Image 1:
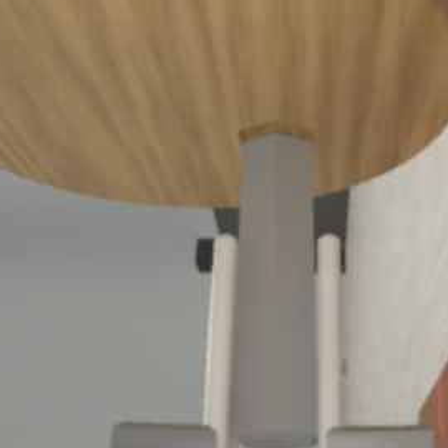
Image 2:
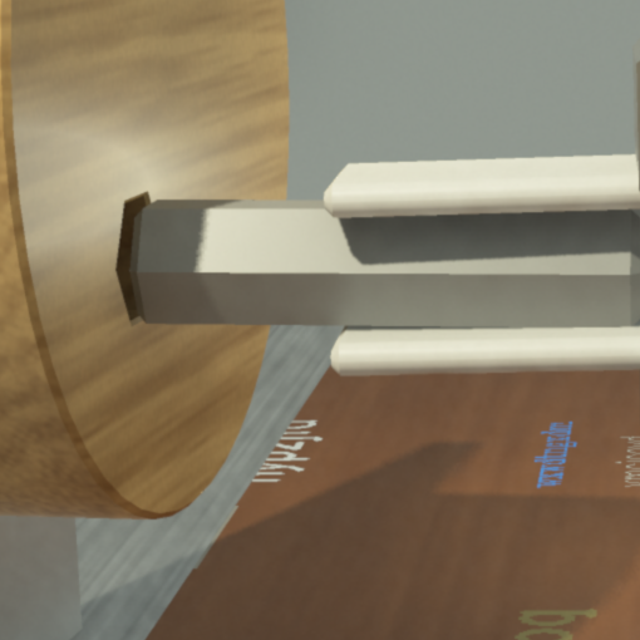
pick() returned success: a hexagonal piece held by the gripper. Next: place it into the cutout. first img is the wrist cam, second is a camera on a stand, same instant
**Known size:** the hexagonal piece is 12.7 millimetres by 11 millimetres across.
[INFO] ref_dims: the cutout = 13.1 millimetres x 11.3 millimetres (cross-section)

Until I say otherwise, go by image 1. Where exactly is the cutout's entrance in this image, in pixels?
(276, 140)
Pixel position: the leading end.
(277, 148)
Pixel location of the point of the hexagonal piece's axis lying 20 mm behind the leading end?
(277, 263)
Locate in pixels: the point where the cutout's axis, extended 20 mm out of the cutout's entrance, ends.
(274, 260)
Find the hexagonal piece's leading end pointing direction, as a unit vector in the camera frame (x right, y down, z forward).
[-0.03, -0.89, 0.46]
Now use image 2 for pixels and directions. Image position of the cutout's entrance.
(139, 258)
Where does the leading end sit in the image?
(142, 261)
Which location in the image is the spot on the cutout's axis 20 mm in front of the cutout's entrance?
(341, 257)
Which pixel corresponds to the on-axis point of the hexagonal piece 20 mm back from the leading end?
(349, 262)
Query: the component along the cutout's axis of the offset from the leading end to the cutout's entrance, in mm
0.7
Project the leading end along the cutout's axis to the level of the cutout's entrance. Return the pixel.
(134, 261)
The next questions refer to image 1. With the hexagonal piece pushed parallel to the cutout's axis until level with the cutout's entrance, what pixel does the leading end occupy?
(277, 144)
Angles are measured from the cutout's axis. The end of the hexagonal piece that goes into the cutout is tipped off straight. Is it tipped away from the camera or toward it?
away
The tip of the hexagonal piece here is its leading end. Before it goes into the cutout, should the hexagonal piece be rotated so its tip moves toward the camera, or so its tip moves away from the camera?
It should be rotated so its tip moves toward the camera.
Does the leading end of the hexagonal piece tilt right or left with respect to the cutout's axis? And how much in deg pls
1° left
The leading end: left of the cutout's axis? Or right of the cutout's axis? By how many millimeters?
0.1 mm right
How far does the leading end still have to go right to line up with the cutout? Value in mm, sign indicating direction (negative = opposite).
-0.1
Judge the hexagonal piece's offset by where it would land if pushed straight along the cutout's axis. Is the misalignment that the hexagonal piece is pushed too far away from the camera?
Yes
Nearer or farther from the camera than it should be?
farther
